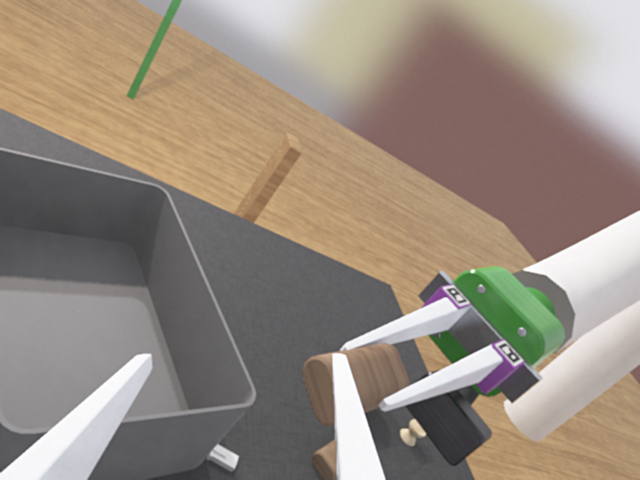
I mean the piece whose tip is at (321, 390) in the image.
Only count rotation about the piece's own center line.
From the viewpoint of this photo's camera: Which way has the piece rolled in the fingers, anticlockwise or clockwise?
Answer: Clockwise

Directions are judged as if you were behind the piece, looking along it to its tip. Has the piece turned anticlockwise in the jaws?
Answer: Yes

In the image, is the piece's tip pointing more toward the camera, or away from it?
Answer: Toward
